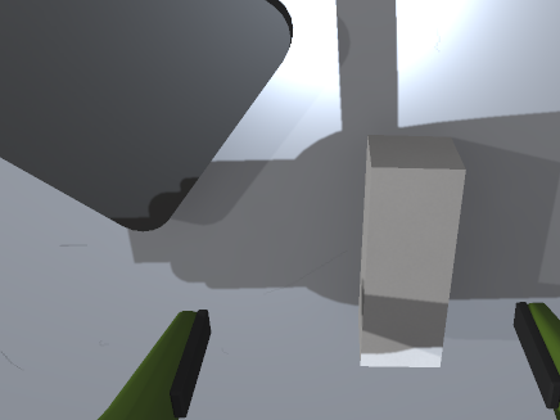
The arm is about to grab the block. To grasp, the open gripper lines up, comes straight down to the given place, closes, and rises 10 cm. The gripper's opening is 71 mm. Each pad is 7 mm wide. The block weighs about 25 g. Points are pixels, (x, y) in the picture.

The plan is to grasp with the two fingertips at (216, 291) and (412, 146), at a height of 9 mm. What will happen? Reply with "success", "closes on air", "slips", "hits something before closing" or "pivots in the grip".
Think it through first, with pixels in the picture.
Way in: a finger hits the block at (422, 167).
Answer: hits something before closing
